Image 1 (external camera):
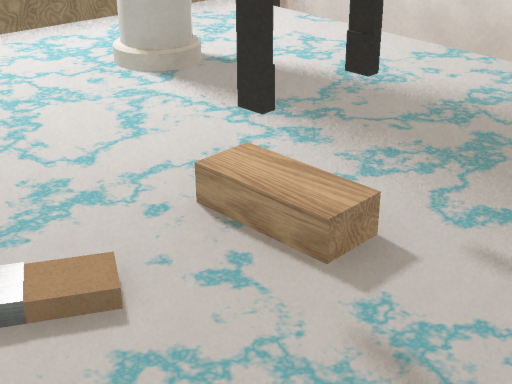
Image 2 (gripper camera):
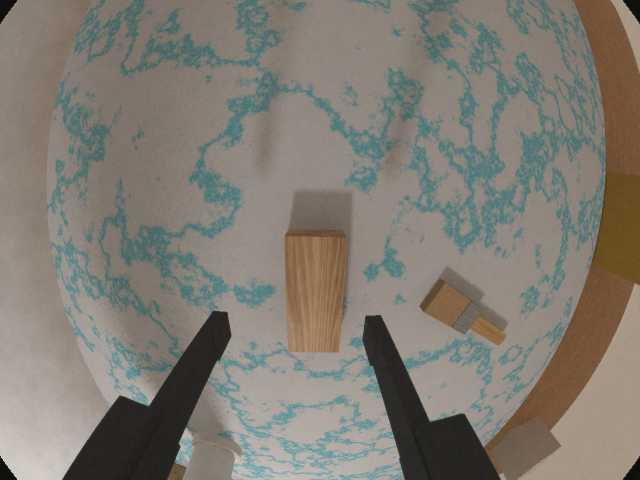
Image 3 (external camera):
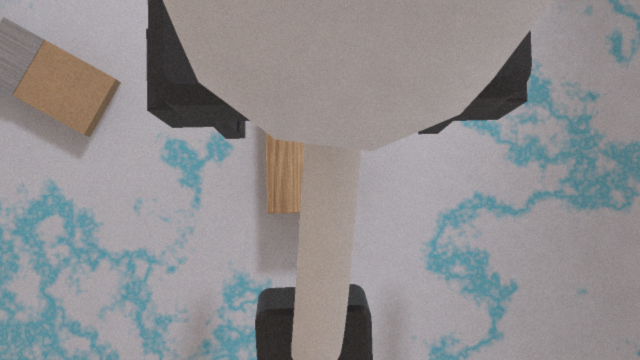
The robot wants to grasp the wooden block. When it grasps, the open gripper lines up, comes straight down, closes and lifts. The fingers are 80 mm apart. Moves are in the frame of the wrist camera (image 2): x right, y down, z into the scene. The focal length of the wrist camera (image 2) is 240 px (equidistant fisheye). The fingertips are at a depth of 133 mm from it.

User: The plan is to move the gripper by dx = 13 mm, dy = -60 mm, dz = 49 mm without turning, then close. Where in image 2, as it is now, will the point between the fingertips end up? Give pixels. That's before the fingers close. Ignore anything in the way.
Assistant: [317, 228]

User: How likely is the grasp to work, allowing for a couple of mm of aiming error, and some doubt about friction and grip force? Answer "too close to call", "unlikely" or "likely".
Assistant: likely

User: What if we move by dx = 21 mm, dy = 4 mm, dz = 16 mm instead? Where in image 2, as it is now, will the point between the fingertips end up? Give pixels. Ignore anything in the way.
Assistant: [330, 326]

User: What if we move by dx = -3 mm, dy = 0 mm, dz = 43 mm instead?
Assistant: [297, 307]

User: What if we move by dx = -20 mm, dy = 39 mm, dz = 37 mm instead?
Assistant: [275, 355]

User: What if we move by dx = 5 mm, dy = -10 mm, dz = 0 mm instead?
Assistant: [304, 312]

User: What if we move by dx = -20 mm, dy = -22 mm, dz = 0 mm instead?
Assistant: [260, 291]

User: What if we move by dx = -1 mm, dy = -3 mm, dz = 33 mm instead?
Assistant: [298, 307]

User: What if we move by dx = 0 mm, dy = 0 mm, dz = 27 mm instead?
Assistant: [299, 314]
